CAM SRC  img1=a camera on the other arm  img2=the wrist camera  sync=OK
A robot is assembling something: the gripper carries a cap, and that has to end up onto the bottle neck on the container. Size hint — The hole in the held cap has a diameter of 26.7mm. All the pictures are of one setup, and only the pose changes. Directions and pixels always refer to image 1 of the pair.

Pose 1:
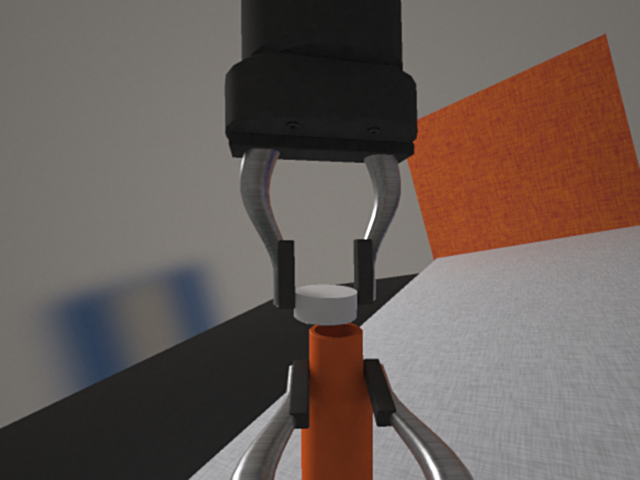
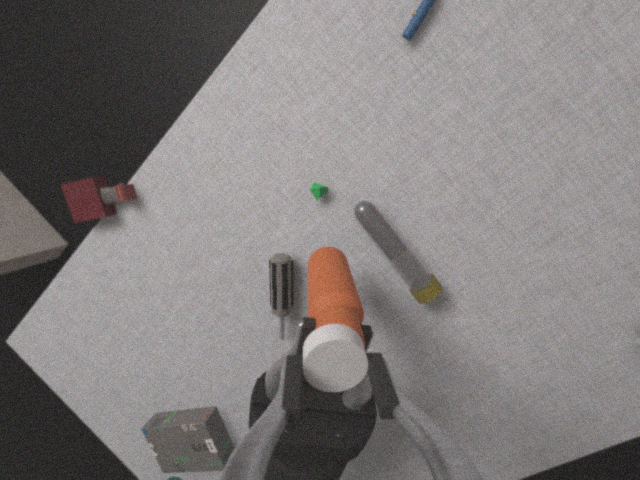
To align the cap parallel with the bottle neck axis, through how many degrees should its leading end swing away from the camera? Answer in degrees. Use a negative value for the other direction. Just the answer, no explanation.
-0.7
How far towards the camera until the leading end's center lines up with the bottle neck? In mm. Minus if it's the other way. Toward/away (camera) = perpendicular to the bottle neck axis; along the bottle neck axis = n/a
1.9
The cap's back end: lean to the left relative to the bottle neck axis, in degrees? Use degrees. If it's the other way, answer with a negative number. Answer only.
-1.3
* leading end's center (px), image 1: (325, 315)
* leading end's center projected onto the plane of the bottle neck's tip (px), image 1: (325, 328)
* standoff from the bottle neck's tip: 6.2 mm

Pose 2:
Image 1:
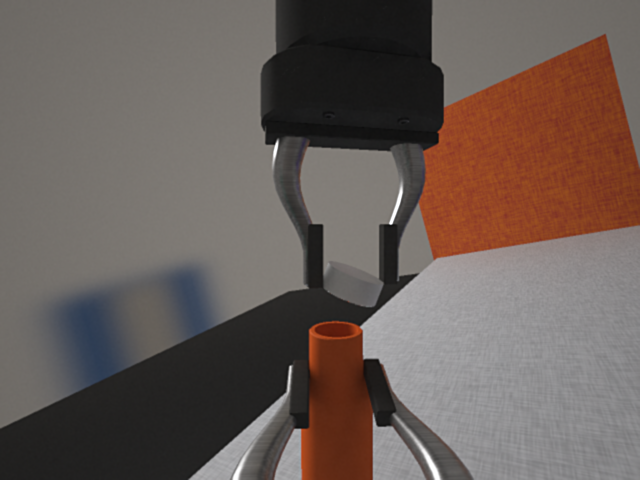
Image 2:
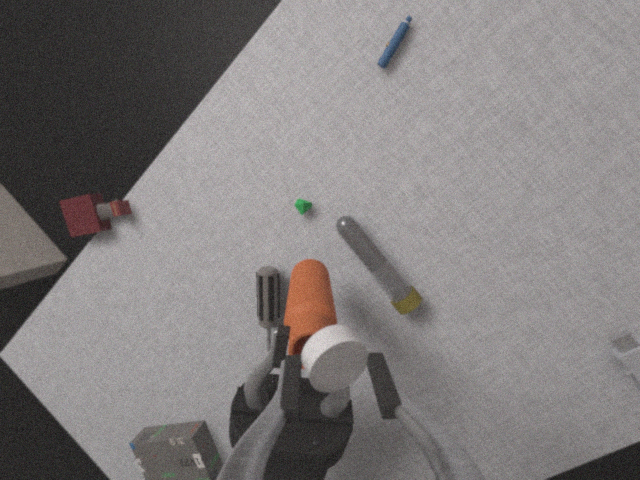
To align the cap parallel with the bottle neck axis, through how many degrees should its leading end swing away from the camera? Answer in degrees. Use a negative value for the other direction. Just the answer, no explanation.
-2.9
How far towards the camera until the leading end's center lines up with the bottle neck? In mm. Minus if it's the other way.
13.6
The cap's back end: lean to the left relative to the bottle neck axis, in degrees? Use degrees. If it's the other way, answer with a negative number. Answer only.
-20.9
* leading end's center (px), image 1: (347, 293)
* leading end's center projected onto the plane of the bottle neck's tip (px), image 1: (347, 320)
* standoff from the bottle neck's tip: 14.2 mm

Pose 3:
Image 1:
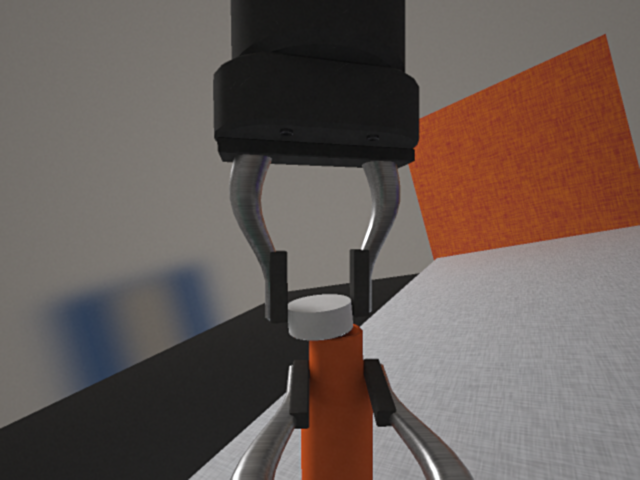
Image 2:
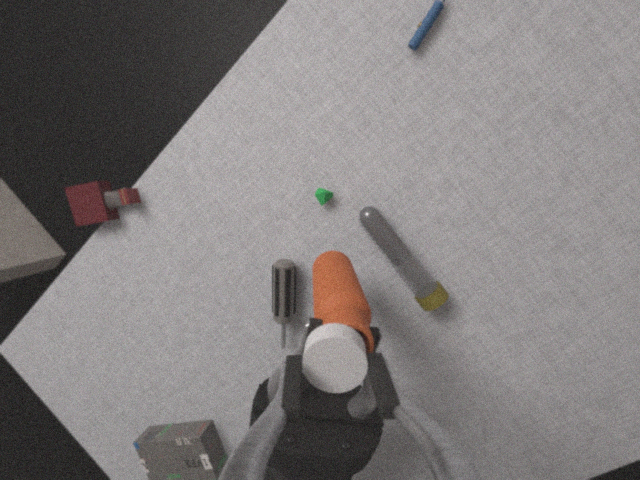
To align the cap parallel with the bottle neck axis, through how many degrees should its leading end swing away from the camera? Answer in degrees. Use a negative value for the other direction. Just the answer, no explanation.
-1.3
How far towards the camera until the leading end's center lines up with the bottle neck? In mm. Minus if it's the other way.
-2.3
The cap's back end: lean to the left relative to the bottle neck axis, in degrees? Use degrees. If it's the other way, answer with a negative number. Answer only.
5.3
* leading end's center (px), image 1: (321, 327)
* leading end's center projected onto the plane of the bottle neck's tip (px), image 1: (321, 331)
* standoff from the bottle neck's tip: 1.5 mm

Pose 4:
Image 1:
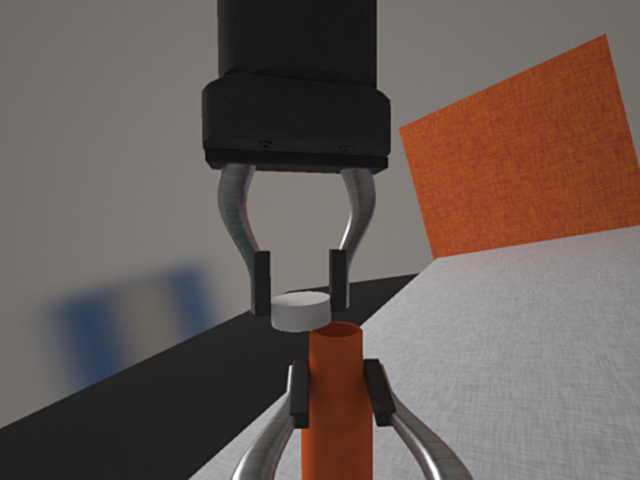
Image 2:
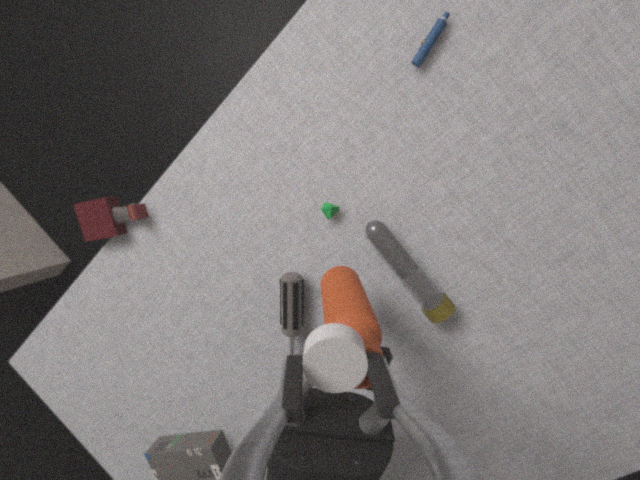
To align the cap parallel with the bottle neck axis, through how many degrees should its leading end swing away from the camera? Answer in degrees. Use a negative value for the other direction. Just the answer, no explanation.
-0.5
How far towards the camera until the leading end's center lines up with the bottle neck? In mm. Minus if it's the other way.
9.8
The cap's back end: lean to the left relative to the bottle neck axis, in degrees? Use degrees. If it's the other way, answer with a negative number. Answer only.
2.9
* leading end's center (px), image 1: (301, 321)
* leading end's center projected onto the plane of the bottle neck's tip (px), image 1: (301, 323)
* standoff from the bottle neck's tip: 0.9 mm

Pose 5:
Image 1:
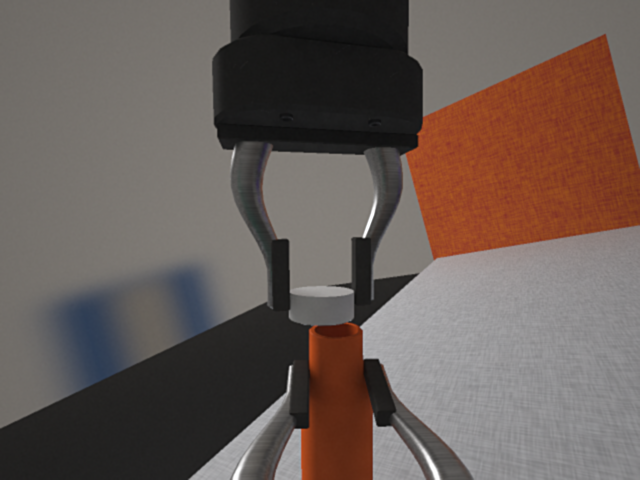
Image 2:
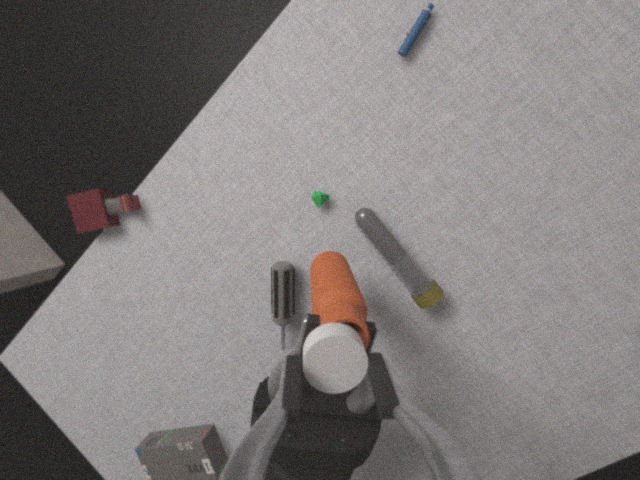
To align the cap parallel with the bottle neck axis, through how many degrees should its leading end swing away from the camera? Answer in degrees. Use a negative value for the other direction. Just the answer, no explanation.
2.2
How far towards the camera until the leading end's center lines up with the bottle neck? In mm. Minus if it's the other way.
-2.7
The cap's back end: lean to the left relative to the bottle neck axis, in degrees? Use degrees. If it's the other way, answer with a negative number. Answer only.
-0.3
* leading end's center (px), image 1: (321, 316)
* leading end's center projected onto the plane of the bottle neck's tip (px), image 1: (321, 331)
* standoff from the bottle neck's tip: 6.9 mm
